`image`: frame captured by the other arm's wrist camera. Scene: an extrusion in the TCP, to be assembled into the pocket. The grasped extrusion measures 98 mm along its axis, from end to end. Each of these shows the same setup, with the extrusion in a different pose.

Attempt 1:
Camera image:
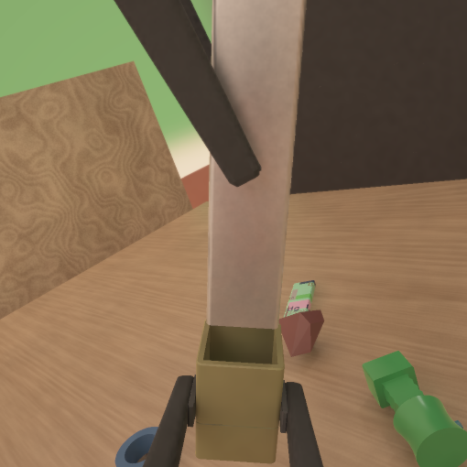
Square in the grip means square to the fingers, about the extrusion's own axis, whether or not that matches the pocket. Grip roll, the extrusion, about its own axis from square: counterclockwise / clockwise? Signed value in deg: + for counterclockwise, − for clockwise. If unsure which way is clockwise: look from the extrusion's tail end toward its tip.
0
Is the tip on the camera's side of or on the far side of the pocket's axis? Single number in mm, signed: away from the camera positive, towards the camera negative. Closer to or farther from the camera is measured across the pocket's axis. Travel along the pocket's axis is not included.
0.0
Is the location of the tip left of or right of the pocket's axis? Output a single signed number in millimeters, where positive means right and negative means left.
0.0
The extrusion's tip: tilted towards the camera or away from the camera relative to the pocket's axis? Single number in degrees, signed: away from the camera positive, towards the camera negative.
0
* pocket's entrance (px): (241, 340)
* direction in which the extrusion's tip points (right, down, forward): [-0.04, 0.93, 0.36]

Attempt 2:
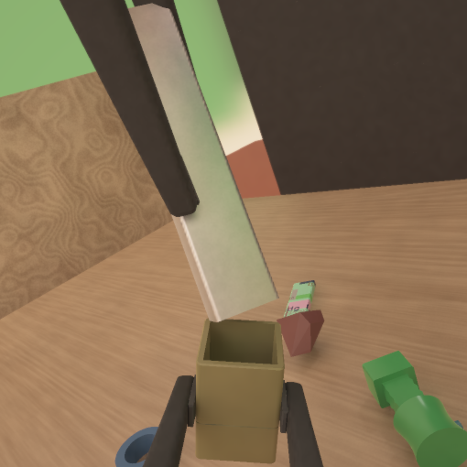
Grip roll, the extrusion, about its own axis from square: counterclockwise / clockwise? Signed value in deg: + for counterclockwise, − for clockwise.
31
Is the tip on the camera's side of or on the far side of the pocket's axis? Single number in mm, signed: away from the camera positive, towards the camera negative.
5.5
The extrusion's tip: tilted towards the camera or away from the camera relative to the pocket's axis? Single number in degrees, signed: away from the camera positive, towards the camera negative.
-26
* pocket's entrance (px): (241, 340)
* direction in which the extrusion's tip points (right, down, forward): [0.35, 0.93, -0.08]

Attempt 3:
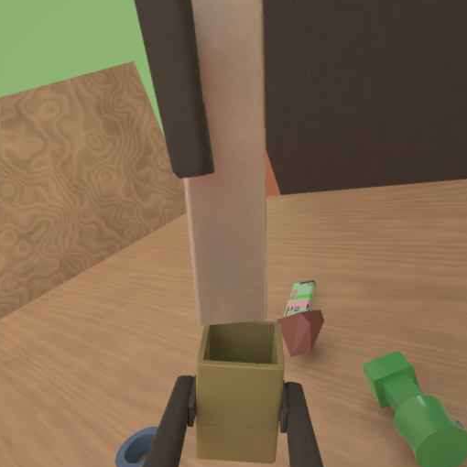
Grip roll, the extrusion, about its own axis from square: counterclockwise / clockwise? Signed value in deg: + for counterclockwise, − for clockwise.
22
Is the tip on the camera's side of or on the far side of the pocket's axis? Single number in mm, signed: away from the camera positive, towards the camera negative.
3.2
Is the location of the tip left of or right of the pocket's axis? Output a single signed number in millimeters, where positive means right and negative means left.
-3.9
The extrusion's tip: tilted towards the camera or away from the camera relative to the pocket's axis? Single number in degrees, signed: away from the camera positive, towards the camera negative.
5
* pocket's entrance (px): (241, 340)
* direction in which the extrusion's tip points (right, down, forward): [0.04, 0.89, 0.45]

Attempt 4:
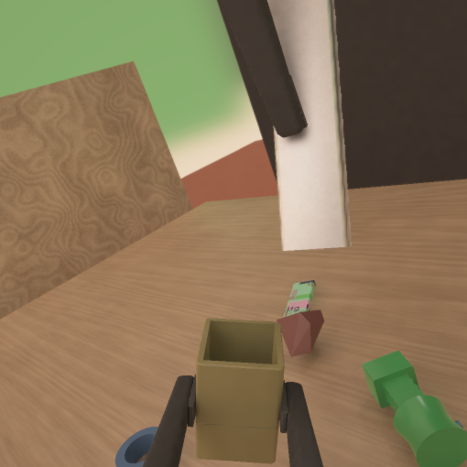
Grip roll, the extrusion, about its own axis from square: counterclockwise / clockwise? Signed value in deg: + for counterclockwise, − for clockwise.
13
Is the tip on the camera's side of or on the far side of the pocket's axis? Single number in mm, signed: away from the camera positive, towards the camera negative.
19.1
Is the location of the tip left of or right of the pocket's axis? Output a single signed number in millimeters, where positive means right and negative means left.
21.1
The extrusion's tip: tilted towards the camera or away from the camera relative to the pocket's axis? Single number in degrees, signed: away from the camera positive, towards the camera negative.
-22
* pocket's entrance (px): (241, 340)
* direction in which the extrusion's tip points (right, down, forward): [0.06, 1.00, -0.02]

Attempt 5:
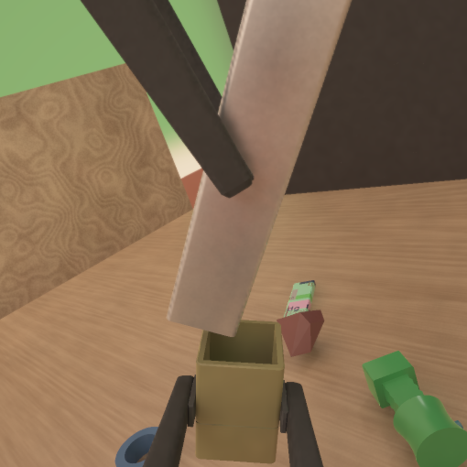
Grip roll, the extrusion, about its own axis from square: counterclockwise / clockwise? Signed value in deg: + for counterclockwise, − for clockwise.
1
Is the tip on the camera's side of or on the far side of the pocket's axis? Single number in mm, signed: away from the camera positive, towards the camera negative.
0.2
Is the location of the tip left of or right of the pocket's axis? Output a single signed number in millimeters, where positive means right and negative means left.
-11.3
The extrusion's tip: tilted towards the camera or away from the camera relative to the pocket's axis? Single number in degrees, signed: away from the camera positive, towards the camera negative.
5
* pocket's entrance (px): (241, 340)
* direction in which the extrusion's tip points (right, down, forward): [-0.27, 0.86, 0.43]

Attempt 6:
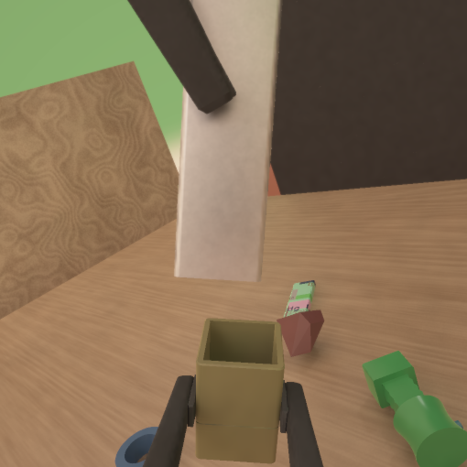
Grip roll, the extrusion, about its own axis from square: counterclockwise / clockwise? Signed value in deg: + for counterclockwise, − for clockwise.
5
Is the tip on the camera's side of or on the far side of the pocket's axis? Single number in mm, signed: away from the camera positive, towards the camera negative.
-15.0
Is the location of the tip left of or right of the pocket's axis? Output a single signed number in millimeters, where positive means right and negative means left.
-7.1
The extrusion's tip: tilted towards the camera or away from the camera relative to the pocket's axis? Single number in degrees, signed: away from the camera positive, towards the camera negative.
-14
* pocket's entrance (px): (241, 340)
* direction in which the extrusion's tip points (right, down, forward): [-0.07, 0.99, 0.13]

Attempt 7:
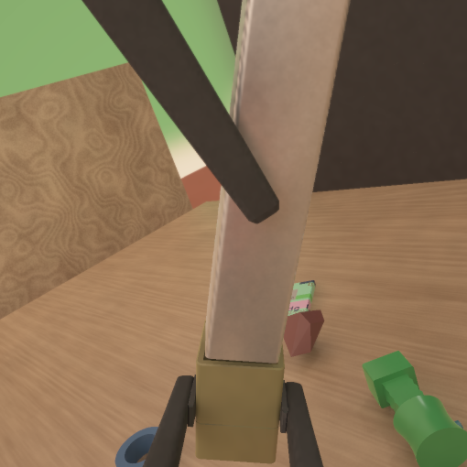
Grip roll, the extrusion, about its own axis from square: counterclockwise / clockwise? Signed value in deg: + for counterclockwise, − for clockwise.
0
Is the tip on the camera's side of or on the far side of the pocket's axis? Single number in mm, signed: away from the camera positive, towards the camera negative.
-6.6
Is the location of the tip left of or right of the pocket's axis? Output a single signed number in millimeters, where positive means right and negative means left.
-0.4
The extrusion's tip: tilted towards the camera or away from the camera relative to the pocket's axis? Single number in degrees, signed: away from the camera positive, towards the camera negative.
2
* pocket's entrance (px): (241, 340)
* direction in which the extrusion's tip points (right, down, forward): [-0.12, 0.91, 0.39]

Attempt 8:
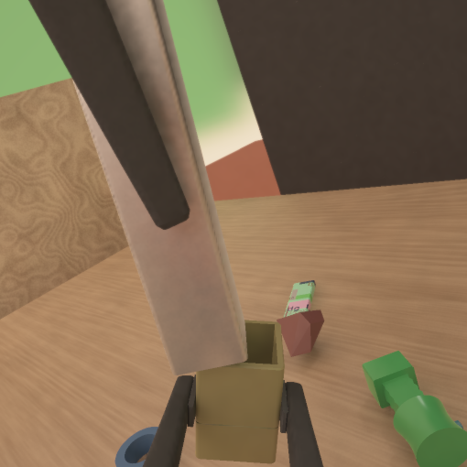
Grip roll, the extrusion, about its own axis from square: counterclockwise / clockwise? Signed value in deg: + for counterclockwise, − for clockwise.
-13
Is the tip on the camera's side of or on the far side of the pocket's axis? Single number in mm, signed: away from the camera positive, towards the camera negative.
-11.1
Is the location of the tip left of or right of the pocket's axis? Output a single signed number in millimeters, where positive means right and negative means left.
-8.8
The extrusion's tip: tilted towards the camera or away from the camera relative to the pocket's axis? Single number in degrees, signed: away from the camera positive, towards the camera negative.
0
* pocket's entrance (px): (241, 340)
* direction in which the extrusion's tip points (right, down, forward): [0.22, 0.91, 0.36]
